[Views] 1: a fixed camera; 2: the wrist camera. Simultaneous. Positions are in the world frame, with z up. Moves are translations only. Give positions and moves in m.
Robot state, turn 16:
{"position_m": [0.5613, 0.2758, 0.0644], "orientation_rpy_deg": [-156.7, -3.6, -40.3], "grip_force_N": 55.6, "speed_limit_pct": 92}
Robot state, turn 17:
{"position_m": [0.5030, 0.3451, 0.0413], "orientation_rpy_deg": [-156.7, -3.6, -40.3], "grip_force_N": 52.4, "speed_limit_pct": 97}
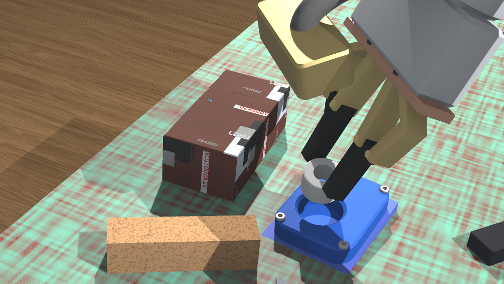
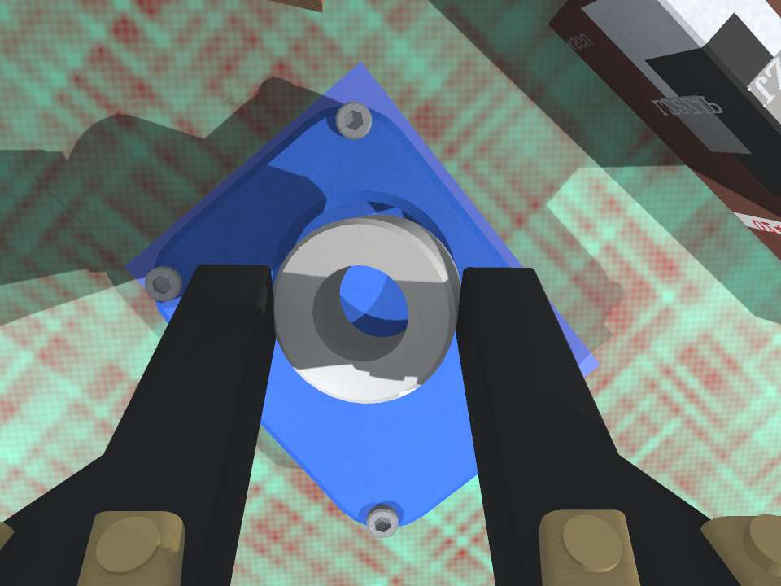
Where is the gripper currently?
[0.5030, 0.3451, 0.0413]
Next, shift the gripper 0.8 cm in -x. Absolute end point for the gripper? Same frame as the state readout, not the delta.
[0.4950, 0.3451, 0.0413]
